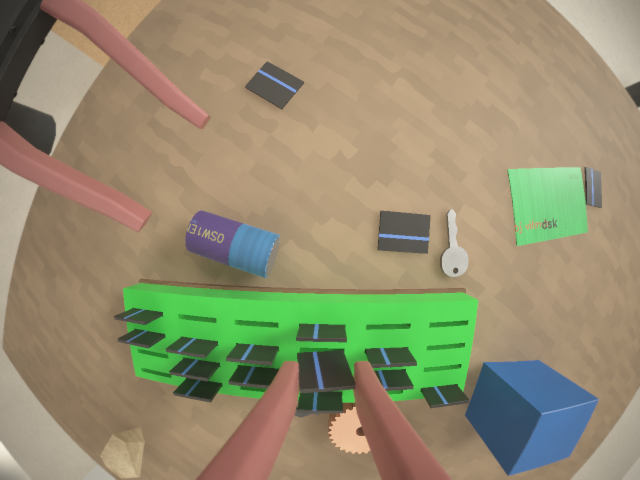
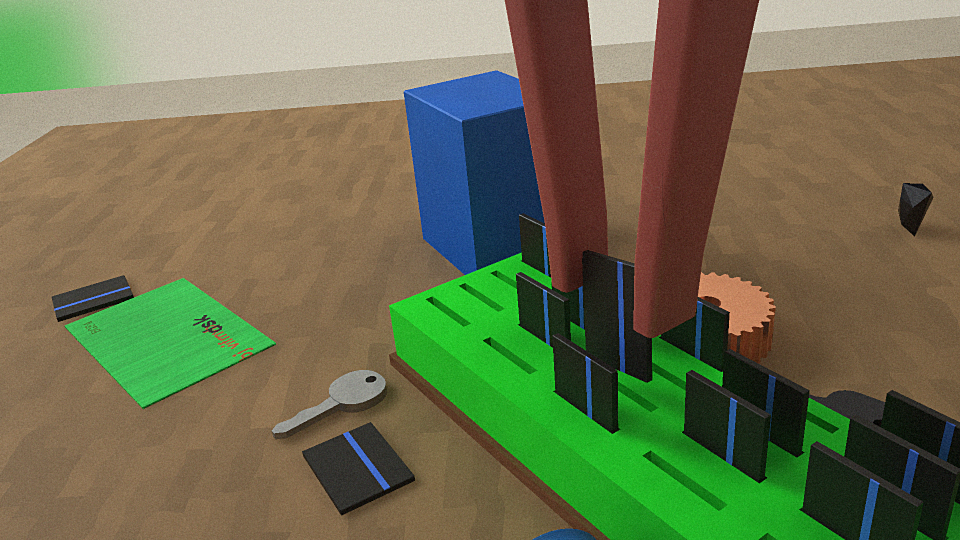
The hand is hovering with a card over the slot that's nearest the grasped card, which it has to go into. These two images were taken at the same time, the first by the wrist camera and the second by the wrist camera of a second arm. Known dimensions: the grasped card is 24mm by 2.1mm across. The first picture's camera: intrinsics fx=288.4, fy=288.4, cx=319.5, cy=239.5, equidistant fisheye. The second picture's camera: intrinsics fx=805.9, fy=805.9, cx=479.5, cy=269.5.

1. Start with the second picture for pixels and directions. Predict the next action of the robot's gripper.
Swing the card's rear end 10 degrees nearer to the camera, pivoting on its leading end. Shift the card 1 mm to the right and 2 mm further from the camera. Then push it straight in.
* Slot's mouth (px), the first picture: (321, 350)
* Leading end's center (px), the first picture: (320, 352)
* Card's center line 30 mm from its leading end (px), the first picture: (327, 387)
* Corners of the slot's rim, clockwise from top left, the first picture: (299, 347), (344, 348), (344, 353), (299, 352)
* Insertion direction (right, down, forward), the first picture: [0.03, -0.04, 1.00]
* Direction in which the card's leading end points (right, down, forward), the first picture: [-0.11, -0.14, 0.98]
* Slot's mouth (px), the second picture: (623, 389)
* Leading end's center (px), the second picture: (617, 368)
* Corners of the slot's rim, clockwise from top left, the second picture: (590, 372), (597, 368), (658, 407), (650, 412)
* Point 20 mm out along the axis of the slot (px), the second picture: (622, 330)
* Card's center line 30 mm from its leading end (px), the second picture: (615, 266)
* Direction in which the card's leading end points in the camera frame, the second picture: [0.08, 0.95, 0.31]
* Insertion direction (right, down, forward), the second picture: [0.09, 0.88, 0.47]
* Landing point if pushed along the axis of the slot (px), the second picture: (618, 394)
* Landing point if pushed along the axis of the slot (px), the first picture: (320, 346)
